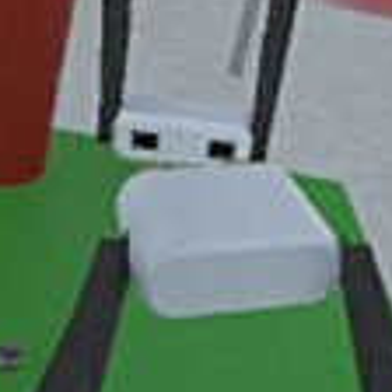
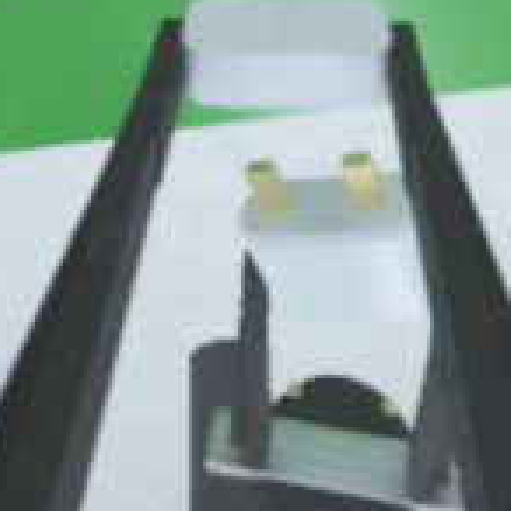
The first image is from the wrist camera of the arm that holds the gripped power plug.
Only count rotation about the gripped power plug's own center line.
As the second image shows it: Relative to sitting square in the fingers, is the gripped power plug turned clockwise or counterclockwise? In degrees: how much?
3° counterclockwise

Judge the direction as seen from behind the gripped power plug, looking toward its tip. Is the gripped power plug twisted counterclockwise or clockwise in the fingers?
clockwise

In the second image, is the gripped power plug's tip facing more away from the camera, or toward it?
toward
